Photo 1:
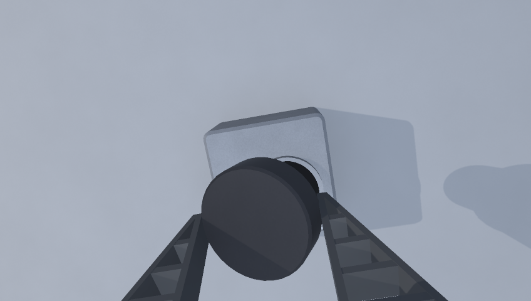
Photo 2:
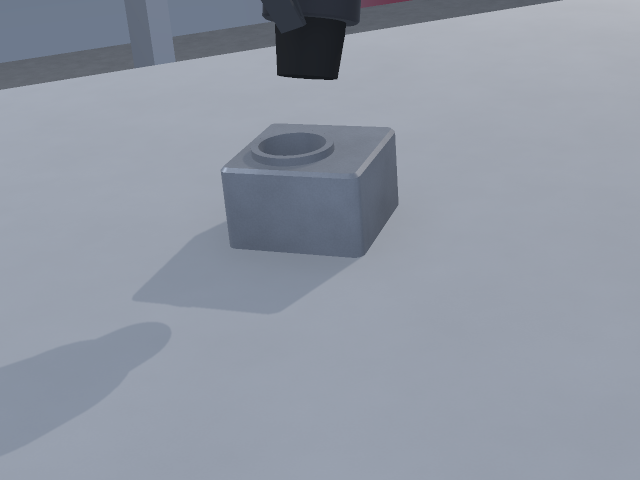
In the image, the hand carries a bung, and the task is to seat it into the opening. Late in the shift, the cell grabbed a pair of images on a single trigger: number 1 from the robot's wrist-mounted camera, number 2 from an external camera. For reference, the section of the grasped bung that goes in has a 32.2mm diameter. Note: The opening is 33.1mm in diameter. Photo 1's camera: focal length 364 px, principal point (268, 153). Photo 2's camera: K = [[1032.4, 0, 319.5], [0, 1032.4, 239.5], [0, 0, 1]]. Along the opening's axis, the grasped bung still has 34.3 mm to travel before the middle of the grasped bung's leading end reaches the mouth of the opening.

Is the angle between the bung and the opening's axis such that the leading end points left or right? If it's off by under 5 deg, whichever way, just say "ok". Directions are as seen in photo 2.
Left

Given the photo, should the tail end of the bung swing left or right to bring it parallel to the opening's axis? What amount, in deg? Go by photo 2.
Left, 9 deg

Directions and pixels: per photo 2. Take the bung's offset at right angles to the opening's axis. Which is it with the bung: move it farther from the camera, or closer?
Move it farther from the camera, 7.3 mm.

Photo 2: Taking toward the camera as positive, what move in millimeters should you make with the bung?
-7.3 mm

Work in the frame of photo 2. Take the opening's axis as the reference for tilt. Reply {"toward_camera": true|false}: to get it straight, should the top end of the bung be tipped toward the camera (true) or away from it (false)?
{"toward_camera": true}

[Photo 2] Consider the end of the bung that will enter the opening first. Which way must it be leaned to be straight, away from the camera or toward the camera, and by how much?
Away from the camera, 19°
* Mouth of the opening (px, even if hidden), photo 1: (287, 192)
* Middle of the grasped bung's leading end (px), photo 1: (290, 190)
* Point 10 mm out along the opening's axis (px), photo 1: (287, 198)
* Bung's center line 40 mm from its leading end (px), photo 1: (252, 225)
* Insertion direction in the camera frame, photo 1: [0.05, -0.21, 0.98]
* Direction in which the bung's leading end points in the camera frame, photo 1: [0.40, -0.23, 0.89]
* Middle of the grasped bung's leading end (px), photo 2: (307, 77)
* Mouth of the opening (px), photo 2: (292, 143)
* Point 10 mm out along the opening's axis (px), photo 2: (290, 124)
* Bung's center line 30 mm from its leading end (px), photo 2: (311, 11)
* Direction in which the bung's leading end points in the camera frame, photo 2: [-0.06, 0.99, 0.09]
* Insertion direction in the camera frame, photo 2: [0.08, 0.91, 0.41]
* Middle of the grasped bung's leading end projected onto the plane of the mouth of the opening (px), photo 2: (313, 147)
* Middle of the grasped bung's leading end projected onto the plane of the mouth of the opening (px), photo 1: (289, 171)

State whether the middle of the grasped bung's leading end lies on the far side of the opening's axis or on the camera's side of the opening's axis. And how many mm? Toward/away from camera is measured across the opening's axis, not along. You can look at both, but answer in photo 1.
Camera's side, 12.3 mm

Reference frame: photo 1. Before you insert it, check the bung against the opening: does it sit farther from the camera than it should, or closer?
Closer

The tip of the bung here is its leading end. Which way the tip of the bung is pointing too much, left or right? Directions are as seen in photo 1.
It points too much to the right.

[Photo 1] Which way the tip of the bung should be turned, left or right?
It should be turned to the left.
